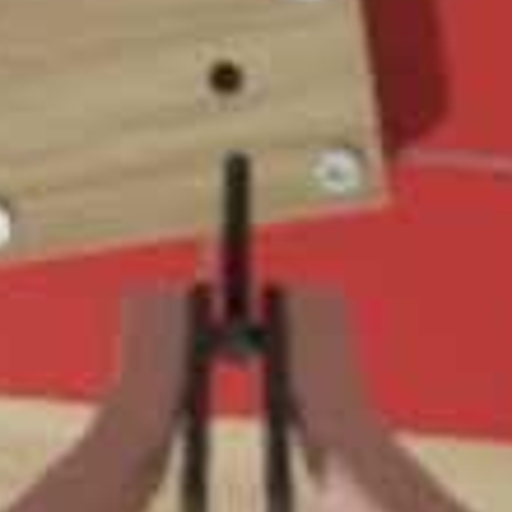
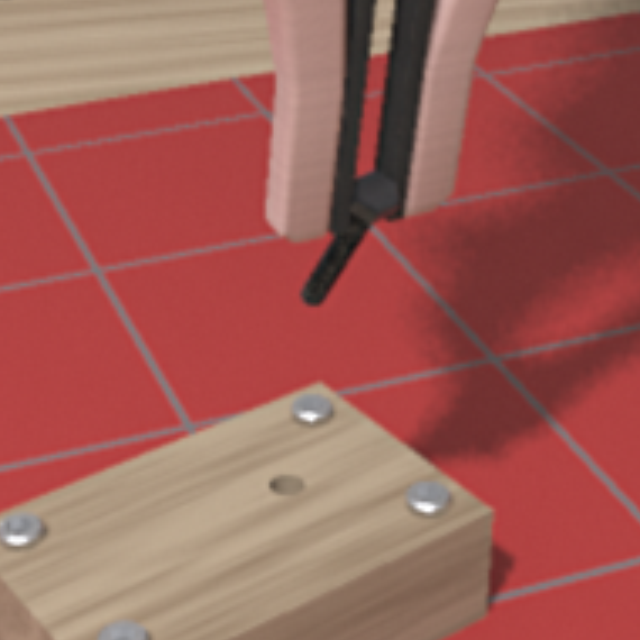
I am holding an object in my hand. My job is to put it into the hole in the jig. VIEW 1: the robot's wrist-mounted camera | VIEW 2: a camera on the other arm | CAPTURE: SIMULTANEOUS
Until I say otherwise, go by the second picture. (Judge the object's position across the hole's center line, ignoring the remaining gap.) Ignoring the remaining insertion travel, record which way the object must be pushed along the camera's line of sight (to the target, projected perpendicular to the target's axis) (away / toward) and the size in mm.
Away, 2.2 mm

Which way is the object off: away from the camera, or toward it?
toward

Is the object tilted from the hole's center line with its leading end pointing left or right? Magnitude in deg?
left, 16 degrees

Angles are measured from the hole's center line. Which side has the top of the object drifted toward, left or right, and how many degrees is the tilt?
Right, 16°

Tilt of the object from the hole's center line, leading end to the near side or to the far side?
far side

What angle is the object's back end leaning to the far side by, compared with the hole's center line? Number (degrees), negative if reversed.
-32

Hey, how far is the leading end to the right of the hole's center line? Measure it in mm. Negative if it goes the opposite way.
3.0

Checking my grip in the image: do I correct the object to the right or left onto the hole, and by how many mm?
Left, 3.0 mm
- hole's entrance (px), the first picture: (225, 78)
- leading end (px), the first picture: (236, 160)
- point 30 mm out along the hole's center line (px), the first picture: (219, 132)
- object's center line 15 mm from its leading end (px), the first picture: (236, 276)
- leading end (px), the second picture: (312, 296)
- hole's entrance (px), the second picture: (286, 485)
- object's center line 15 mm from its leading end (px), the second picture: (351, 233)
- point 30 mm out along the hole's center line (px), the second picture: (285, 274)
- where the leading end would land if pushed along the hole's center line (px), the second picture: (311, 496)
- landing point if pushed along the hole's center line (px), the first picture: (239, 105)
